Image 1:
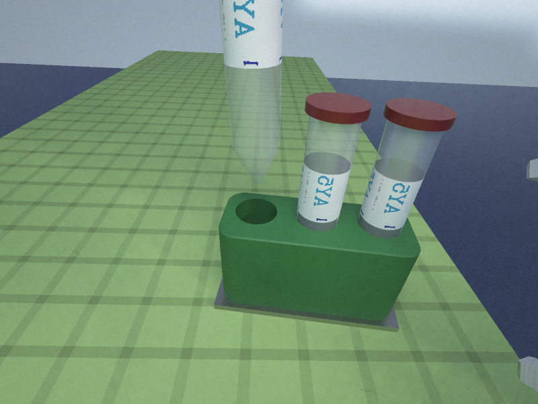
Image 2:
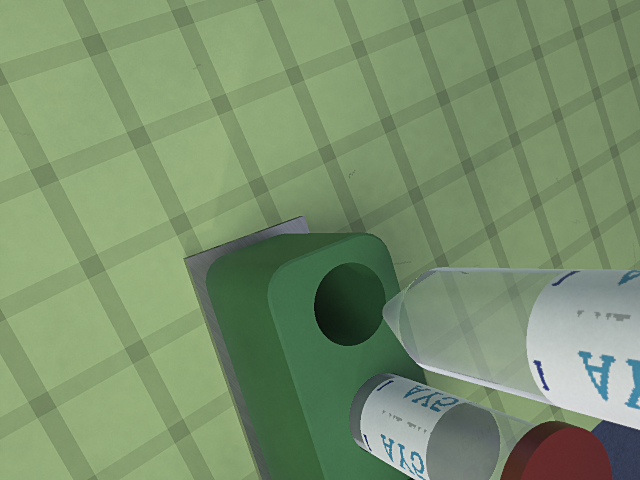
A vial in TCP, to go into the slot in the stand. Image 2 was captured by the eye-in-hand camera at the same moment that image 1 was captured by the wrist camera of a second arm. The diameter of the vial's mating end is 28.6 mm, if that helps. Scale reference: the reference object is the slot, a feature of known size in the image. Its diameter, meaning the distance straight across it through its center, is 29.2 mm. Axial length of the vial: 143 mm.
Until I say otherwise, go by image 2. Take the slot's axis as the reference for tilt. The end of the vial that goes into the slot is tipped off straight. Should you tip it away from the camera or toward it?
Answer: toward
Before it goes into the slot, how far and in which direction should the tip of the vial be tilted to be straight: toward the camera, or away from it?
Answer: 3° toward the camera
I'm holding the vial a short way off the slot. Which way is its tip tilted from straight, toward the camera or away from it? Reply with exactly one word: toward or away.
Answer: away
